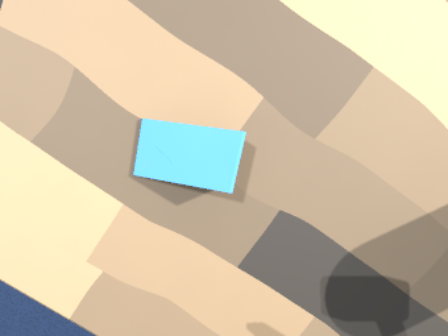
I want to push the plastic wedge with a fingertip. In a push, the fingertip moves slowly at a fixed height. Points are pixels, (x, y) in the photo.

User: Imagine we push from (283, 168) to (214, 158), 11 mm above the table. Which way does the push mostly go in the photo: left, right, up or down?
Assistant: left

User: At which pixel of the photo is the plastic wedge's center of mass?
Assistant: (197, 156)

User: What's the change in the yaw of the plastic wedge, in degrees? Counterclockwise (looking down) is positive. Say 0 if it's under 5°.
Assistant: 0
